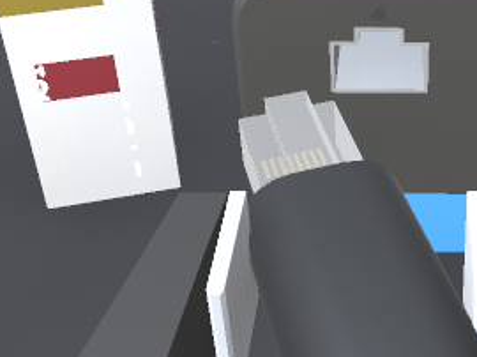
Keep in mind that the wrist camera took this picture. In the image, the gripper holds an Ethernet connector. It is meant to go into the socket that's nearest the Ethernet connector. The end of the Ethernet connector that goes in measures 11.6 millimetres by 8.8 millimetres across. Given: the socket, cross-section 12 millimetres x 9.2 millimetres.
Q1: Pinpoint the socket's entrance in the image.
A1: (379, 67)
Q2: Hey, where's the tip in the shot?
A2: (288, 130)
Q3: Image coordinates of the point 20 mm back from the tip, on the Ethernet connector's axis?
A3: (332, 238)
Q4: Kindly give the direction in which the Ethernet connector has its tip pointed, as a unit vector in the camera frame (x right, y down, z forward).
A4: [-0.33, -0.52, 0.78]
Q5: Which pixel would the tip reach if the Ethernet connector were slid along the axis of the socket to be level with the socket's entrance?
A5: (299, 65)
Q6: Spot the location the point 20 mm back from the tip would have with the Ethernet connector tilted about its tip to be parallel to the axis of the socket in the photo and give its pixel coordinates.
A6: (267, 246)
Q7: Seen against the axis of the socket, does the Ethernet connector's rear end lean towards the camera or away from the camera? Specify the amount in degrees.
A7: 3° towards
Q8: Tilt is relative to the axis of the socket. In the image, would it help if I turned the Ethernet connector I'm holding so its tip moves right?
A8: Yes
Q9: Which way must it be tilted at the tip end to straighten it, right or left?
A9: right
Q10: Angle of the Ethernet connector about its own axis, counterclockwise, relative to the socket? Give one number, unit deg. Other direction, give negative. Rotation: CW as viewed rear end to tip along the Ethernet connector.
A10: +1
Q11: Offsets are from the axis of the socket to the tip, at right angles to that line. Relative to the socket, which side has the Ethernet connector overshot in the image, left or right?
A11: Left
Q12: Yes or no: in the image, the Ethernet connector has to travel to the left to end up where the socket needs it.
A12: No
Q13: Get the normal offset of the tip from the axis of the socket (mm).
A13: 10.7
